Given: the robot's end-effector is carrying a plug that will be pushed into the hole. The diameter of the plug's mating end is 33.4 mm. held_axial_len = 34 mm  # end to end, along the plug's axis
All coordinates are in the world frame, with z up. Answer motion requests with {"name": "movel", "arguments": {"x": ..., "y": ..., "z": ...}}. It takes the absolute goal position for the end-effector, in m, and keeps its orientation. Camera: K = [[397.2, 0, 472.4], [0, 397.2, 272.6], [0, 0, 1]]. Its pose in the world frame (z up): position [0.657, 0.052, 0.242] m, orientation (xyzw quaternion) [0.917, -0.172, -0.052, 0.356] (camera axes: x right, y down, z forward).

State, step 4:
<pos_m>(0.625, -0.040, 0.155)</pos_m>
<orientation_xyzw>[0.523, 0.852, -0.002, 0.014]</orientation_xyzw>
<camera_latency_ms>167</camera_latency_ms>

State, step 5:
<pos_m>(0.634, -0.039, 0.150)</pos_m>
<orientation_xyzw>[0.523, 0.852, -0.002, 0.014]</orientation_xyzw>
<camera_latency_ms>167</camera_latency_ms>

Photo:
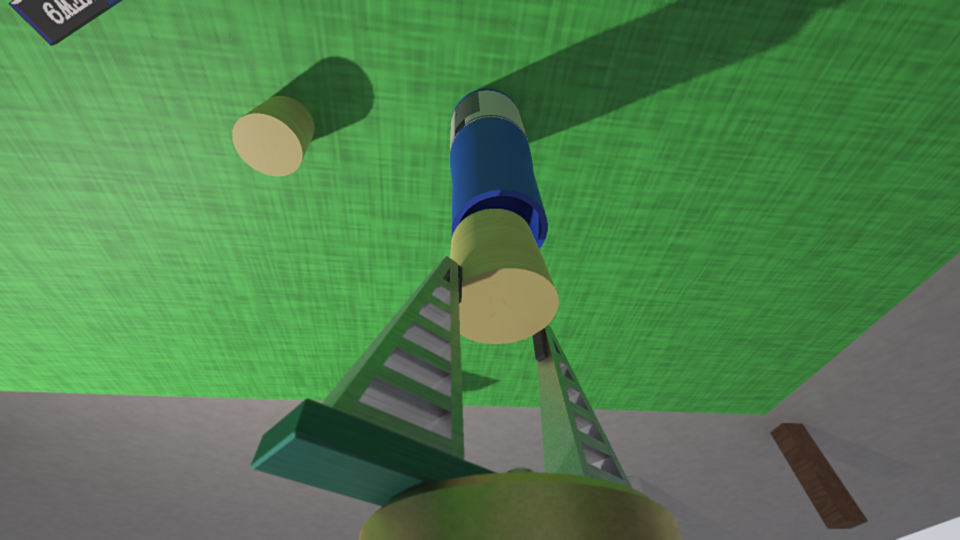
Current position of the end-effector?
(0.634, -0.039, 0.150)
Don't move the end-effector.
{"name": "movel", "arguments": {"x": 0.634, "y": -0.039, "z": 0.150}}
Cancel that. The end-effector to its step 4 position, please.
{"name": "movel", "arguments": {"x": 0.625, "y": -0.040, "z": 0.155}}
